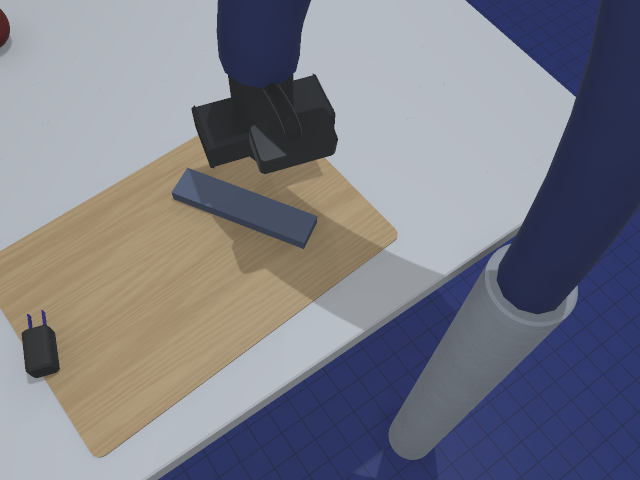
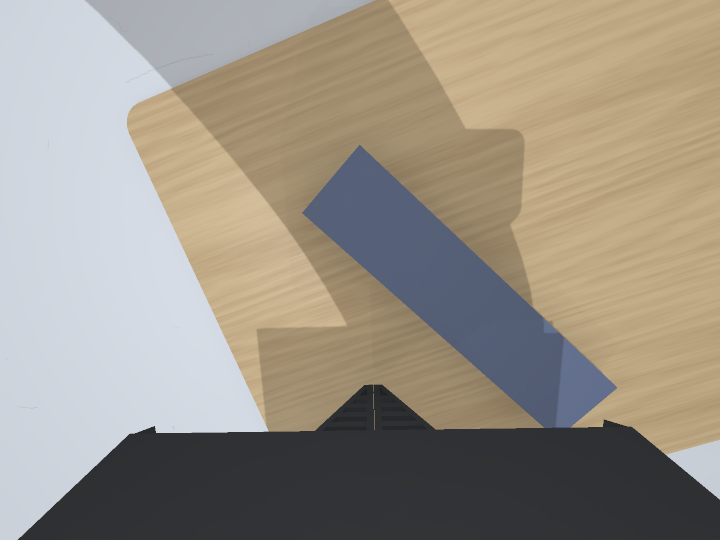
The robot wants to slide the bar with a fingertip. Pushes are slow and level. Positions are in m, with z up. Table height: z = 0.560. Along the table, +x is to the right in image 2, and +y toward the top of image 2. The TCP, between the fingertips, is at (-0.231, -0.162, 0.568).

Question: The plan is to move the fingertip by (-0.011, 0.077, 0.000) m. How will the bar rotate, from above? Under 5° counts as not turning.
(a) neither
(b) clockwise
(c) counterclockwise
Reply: b

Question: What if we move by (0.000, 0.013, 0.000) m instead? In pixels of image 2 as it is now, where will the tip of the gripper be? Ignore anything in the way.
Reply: (373, 363)
